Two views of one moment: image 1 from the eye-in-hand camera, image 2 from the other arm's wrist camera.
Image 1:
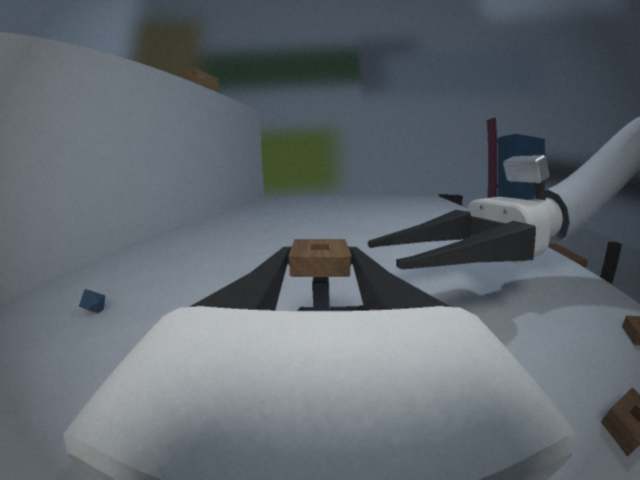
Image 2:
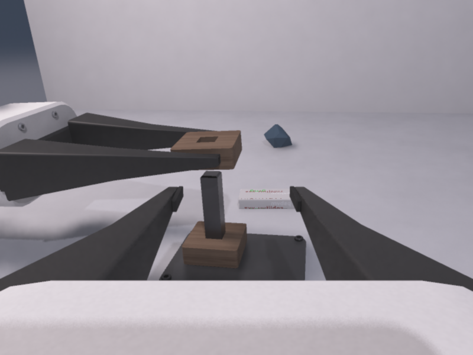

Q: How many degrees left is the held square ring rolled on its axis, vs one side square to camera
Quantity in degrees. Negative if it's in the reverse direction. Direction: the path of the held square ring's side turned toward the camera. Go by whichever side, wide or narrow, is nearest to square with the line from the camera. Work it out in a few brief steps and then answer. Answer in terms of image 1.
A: Across its lower end, its midline runs from [292, 265] to [347, 265]
Square to the camera, that would run from [292, 265] to [347, 265]
So it's rolled about 0°
Answer: 0

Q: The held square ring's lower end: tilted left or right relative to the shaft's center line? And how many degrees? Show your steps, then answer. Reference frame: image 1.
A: Lower end at [319, 265]
10 mm back along its center line: [320, 251]
If it were straight, that would be at [319, 251]
The difference has a component of 0.7 px right
At about 1.48 px/mm, that's 0.7 / 1.48 = 0.5 mm
Its tail end leans asin(0.5 / 10) = 3° that way, so its lower end points left
Answer: 3° left

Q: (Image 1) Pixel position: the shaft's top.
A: [320, 278]

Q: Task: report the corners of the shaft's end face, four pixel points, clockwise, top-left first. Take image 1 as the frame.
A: [314, 275], [327, 275], [327, 280], [313, 281]

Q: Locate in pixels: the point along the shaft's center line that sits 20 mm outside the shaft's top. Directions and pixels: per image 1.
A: [319, 251]

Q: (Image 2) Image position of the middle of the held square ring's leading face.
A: [209, 159]

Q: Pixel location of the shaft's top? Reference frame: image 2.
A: [210, 173]

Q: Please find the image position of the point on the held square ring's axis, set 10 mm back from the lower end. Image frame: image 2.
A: [208, 144]

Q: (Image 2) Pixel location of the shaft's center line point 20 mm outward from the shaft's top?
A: [208, 144]

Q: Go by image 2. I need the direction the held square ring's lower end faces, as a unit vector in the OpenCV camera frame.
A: [0.08, 0.92, 0.38]

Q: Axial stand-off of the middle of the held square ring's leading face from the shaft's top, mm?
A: 9.7 mm

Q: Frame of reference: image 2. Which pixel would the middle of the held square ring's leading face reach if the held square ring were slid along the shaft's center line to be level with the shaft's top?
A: [210, 173]

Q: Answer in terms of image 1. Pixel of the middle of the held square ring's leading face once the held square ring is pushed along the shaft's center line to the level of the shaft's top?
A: [320, 278]

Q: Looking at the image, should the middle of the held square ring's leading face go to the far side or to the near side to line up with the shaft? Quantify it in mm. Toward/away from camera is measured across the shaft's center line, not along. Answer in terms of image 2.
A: 0.0 mm
